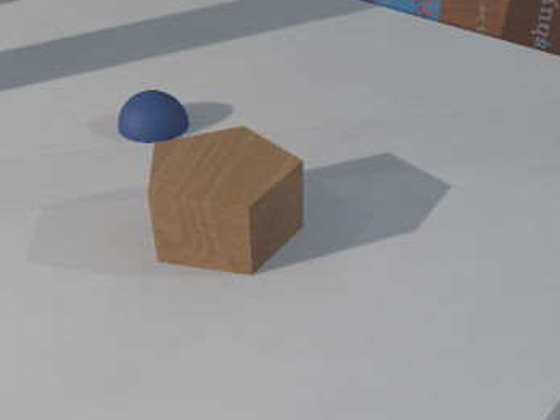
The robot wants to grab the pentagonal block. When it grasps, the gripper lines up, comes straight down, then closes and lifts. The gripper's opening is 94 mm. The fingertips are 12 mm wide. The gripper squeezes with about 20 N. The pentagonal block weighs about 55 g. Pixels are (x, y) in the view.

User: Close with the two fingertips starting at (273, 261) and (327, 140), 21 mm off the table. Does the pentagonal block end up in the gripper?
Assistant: No.
